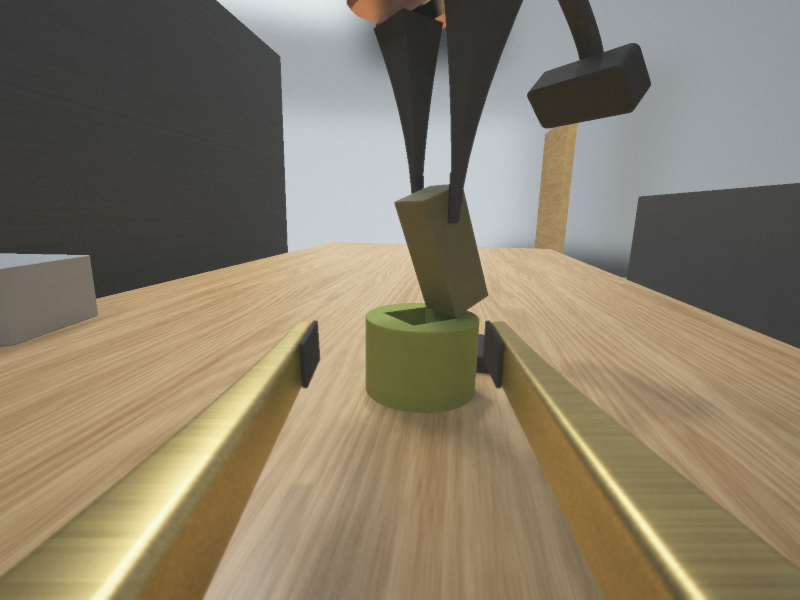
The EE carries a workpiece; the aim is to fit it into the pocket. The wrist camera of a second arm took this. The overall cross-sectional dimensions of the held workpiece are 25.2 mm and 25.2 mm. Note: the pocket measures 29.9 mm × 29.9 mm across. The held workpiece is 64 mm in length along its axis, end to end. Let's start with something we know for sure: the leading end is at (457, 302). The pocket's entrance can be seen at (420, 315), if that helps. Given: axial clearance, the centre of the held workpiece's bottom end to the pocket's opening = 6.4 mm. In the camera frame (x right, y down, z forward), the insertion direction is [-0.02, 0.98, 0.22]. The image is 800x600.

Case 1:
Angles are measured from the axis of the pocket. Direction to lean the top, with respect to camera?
Away from the camera.

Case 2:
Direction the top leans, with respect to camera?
Toward the camera.

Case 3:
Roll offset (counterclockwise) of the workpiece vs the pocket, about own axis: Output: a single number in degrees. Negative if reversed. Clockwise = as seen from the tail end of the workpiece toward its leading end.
1

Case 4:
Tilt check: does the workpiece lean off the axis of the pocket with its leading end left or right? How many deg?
Right, 17 degrees

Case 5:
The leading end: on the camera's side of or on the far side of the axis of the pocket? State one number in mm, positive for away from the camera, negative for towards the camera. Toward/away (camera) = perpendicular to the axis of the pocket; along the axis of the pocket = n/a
8.0

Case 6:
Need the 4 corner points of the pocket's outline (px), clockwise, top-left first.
(382, 312), (425, 306), (458, 318), (413, 325)

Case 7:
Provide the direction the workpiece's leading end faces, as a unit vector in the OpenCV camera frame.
[0.29, 0.87, 0.40]

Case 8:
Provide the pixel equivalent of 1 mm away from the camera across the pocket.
0.5

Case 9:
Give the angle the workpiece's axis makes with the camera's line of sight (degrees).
64 degrees

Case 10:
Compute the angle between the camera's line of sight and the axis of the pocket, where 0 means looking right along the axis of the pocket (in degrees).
75 degrees

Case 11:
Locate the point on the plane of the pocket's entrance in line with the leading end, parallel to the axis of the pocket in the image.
(456, 313)
